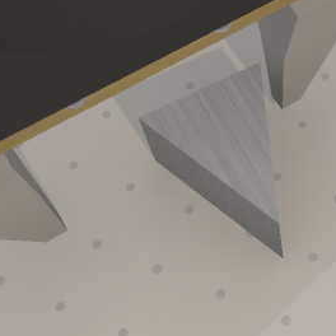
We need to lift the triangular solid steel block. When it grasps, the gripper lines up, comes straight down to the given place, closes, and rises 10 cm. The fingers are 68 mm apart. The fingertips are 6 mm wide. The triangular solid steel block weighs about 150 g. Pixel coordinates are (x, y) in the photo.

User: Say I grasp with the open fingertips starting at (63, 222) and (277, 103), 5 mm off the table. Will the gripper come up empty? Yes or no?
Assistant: No
